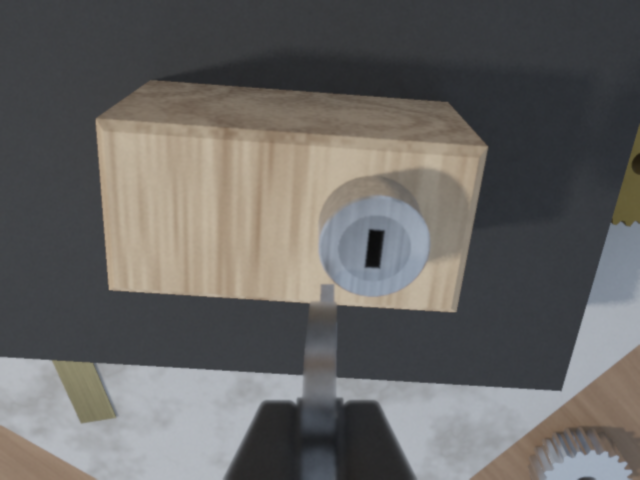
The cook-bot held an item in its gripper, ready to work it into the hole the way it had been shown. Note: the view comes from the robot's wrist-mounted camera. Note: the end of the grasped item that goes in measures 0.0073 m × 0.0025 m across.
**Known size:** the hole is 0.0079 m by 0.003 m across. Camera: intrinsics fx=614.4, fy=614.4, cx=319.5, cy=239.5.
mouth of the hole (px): (374, 249)
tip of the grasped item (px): (327, 294)
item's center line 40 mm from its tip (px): (321, 432)
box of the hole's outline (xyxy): [364, 228, 385, 268]
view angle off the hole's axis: 26 degrees
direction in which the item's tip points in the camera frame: [0.03, -0.35, 0.94]
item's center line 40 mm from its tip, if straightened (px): (331, 450)
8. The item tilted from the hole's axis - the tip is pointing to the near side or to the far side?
far side
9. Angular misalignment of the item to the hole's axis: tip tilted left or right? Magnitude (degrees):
right, 1 degree
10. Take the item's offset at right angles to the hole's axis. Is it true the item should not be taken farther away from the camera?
Yes
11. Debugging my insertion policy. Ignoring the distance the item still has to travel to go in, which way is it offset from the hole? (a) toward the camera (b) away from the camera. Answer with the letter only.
b
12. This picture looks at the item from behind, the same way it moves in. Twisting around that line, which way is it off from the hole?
Counterclockwise.
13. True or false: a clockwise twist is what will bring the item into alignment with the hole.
True
